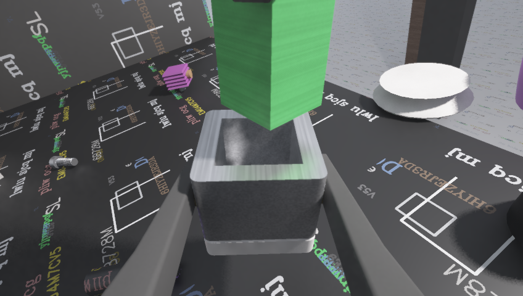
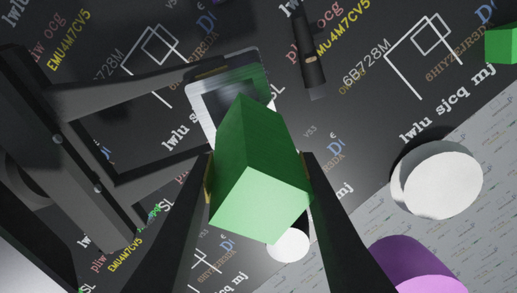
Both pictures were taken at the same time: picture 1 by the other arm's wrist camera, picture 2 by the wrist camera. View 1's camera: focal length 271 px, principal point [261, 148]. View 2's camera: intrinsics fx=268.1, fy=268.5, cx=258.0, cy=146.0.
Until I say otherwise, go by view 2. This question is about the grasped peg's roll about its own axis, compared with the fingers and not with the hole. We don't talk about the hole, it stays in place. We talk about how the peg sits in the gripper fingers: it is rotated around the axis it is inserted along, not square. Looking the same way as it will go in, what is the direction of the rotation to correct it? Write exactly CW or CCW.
CCW
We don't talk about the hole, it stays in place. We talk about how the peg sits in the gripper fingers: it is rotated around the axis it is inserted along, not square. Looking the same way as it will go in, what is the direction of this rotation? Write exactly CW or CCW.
CW
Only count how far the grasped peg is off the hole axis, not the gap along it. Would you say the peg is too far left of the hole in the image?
No
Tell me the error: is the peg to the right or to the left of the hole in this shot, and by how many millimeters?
To the right, 7 millimeters
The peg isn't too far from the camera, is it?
Yes, it is.
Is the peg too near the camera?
No
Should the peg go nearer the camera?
Yes
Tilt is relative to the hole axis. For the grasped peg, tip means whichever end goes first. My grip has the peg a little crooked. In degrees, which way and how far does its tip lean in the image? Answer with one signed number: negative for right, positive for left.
3°
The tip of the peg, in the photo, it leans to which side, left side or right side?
left
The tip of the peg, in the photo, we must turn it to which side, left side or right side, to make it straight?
right
